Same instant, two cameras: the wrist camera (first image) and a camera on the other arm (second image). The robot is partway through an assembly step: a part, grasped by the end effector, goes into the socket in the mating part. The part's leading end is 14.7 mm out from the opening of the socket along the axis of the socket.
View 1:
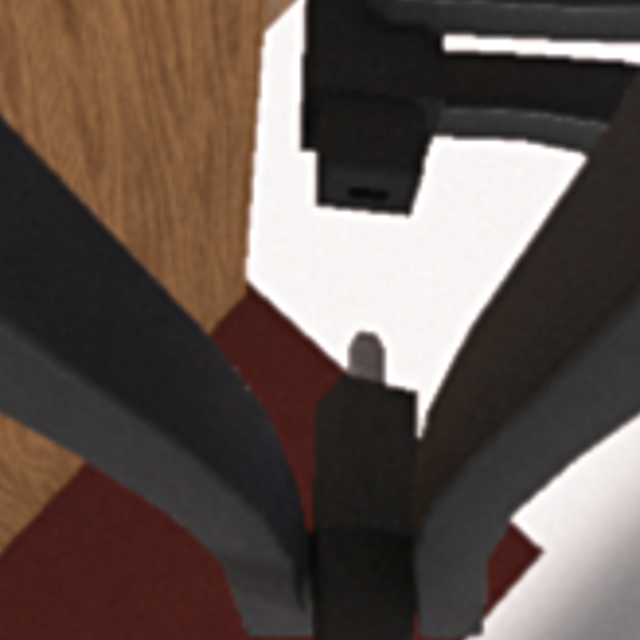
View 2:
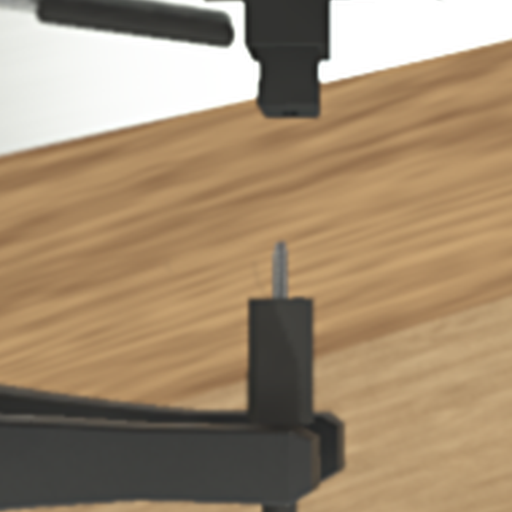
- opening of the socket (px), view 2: (289, 113)
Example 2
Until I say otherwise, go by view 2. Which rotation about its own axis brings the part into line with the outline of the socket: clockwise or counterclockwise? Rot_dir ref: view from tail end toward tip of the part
counterclockwise
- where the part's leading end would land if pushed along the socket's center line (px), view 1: (370, 187)
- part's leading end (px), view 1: (367, 333)
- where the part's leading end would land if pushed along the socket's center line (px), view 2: (280, 113)
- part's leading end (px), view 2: (280, 241)
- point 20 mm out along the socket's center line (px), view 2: (290, 289)
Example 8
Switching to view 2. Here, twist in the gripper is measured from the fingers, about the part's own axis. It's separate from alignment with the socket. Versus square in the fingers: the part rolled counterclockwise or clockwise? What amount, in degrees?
clockwise, 26.6°
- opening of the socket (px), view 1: (368, 193)
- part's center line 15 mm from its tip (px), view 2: (279, 380)
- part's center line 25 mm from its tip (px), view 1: (363, 607)
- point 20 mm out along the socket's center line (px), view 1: (363, 394)
